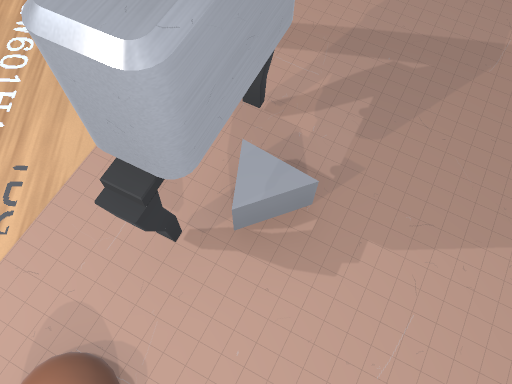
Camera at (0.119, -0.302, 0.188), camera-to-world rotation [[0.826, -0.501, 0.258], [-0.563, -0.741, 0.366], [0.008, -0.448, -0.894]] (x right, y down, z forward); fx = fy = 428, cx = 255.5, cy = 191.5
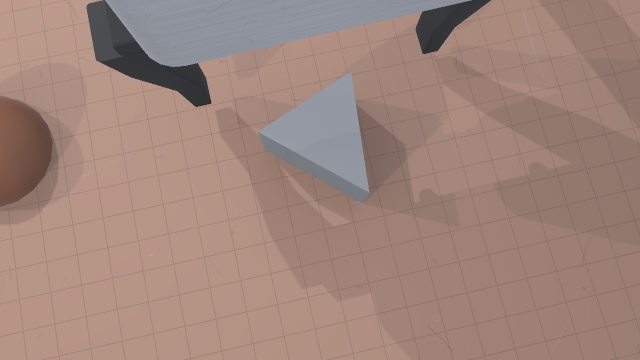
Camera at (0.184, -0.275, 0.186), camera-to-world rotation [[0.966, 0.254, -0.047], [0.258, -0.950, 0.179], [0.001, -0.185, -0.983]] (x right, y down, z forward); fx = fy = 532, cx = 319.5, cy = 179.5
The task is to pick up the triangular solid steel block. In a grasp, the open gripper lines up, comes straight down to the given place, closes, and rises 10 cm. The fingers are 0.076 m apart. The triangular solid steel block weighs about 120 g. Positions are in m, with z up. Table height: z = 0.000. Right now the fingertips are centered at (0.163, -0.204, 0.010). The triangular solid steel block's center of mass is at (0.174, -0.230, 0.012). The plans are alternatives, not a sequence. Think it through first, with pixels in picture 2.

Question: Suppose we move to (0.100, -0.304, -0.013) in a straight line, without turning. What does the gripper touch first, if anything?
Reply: Path of the gripper's tip: (314, 65) to (79, 298)
Height above the table: 0.010 m to -0.013 m
After 0.034 m, a finger hits the triangular solid steel block at (347, 97).
Answer: The triangular solid steel block

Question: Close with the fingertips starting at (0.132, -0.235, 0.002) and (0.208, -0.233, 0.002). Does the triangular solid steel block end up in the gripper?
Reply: Open fingertips: (208, 132) and (416, 180)
Their height above the table: 0.002 m
Way in: clear.
The fingers overlap it by 0.022 m from their tips.
Width at the pads: 0.035 m
Once gripped, the pads press on it about 10° from head-on.
Weight: about 120 g
Center of mass: (325, 140), 0.007 m horizontally from the middle of where it's gripped
The pads can hold that.
Answer: Yes.

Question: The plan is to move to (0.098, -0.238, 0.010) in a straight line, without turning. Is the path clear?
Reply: Path of the gripper's tip: (314, 65) to (106, 108)
Height above the table: 0.010 m to 0.010 m
After 0.058 m, a finger hits the dome at (28, 135).
Answer: No.
